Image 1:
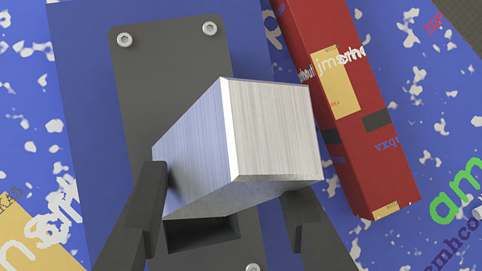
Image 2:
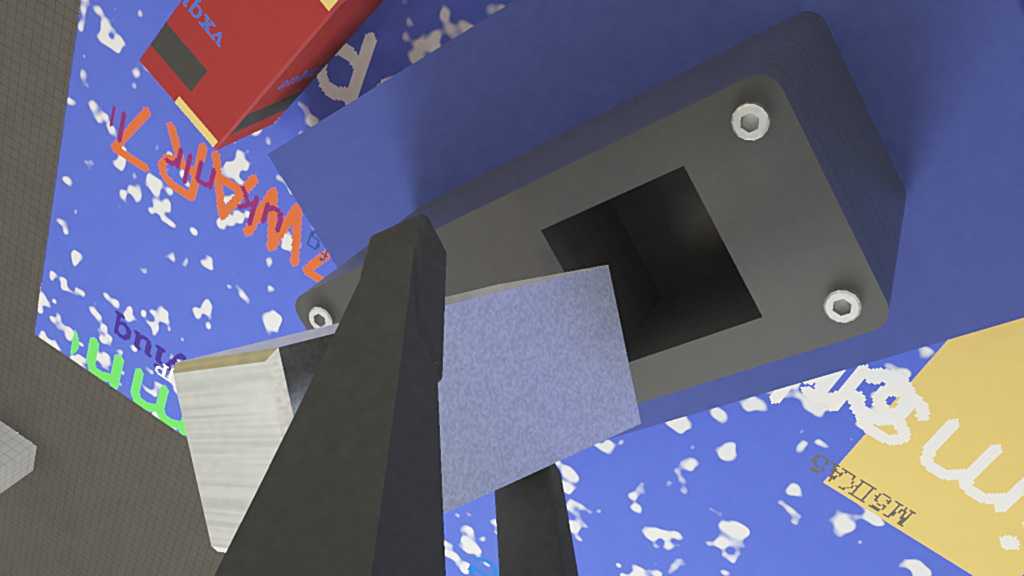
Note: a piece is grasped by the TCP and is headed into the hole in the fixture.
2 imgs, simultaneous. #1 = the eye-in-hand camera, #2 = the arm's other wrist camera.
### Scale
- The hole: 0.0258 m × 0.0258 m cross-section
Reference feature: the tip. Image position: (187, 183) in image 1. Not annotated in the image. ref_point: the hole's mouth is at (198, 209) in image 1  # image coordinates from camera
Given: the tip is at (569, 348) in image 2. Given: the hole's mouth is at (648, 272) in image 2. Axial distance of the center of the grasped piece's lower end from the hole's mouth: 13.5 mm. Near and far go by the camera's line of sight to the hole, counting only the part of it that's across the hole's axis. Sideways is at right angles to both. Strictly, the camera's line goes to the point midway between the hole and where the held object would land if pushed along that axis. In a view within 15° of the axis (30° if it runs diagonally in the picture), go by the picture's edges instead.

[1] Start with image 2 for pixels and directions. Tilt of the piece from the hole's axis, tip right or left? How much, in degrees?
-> 23.1° right
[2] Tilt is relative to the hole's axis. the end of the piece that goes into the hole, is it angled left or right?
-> right
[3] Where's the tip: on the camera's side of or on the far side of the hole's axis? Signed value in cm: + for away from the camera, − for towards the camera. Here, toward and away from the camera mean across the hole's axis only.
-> 1.07
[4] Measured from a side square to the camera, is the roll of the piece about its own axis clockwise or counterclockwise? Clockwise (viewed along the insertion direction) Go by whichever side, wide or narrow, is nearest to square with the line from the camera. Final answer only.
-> Clockwise
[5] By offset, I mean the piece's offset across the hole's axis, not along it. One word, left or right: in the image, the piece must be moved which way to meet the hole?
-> right
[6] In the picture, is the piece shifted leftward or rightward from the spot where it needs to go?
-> It's shifted leftward.
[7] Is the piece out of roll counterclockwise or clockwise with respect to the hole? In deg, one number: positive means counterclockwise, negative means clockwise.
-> -8.4
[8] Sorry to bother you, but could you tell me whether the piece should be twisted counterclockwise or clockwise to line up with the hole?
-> Counterclockwise
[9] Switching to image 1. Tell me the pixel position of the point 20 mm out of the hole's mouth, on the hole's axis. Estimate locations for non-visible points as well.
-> (203, 217)
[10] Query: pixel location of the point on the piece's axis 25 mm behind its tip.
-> (219, 163)
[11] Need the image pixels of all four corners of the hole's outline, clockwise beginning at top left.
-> (155, 180), (228, 166), (241, 238), (168, 254)
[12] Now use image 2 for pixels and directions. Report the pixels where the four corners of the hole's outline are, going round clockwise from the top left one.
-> (540, 230), (683, 165), (762, 317), (617, 366)
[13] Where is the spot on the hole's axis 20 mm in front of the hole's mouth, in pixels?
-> (608, 331)
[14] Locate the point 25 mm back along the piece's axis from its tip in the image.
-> (445, 390)
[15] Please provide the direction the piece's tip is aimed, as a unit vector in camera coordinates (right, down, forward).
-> [0.69, -0.17, 0.71]
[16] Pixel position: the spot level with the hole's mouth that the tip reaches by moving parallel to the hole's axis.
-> (598, 309)
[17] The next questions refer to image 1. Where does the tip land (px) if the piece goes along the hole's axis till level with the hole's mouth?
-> (185, 180)
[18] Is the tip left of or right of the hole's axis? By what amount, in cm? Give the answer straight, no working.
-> 0.45 cm left
